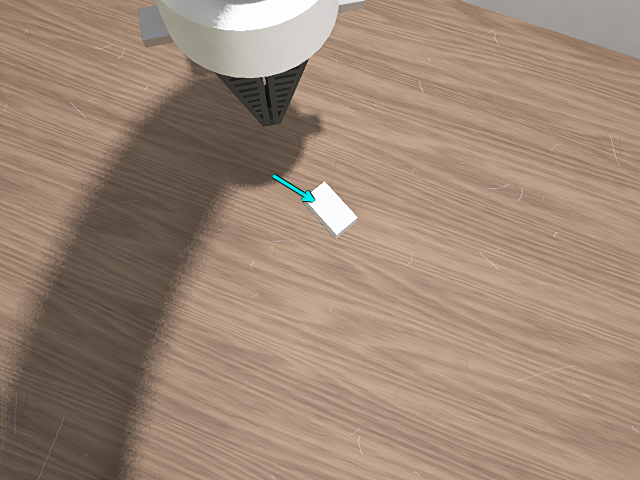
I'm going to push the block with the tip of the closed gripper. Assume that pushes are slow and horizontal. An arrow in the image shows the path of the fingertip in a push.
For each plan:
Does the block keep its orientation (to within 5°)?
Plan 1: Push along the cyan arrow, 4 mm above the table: Yes.
